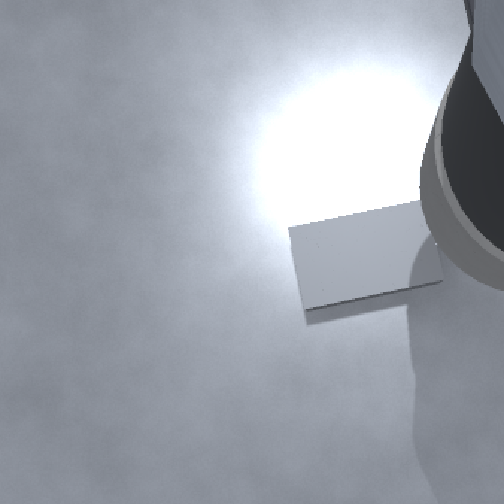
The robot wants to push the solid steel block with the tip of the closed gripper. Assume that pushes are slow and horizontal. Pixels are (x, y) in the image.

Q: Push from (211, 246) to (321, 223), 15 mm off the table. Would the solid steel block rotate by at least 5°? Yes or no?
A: Yes
